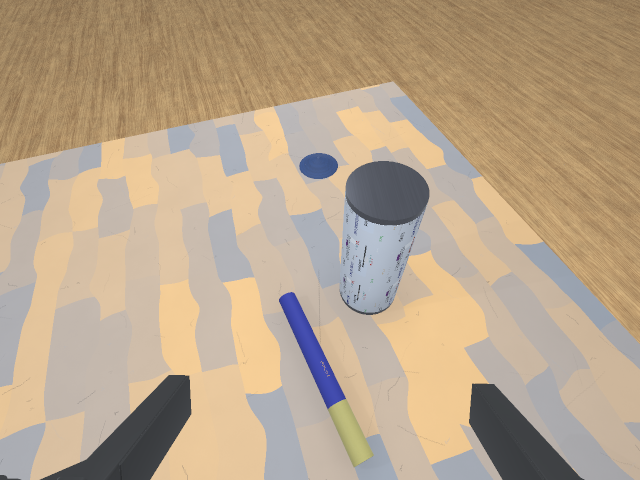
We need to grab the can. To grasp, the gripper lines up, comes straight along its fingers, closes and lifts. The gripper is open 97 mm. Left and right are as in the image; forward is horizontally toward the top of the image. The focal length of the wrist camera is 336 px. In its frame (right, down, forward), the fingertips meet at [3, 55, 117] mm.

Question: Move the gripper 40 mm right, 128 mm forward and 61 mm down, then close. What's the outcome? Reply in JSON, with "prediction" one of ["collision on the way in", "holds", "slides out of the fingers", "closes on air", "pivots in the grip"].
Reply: {"prediction": "holds"}

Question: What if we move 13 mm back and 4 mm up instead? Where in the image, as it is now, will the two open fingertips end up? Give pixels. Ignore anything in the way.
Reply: [177, 436] and [485, 446]
